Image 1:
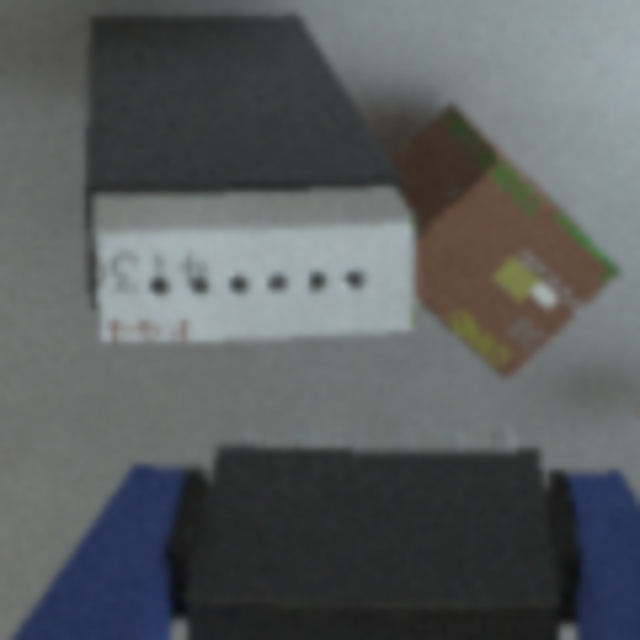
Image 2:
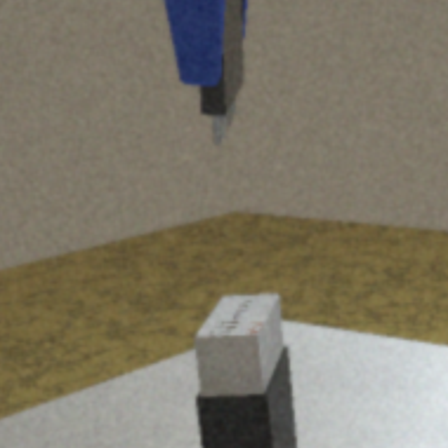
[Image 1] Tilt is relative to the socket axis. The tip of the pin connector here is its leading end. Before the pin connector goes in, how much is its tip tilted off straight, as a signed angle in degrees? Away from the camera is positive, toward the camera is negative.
-1.9°
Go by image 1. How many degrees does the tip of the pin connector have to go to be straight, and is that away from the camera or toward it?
1.9°, away from the camera
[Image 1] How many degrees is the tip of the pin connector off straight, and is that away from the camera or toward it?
1.9°, toward the camera
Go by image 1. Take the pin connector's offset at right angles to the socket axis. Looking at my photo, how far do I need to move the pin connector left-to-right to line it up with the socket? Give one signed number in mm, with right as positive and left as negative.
-7.7 mm
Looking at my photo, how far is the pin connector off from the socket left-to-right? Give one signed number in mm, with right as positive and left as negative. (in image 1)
+7.7 mm
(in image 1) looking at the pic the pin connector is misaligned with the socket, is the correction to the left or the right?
to the left
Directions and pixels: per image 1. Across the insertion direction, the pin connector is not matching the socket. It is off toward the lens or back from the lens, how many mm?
Back from the lens, 2.2 mm.
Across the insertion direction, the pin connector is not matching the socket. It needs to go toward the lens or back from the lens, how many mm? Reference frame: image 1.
Toward the lens, 2.2 mm.
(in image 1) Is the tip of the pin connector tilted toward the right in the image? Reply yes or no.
yes
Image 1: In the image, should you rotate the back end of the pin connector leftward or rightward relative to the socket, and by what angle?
Rightward, 11.6°
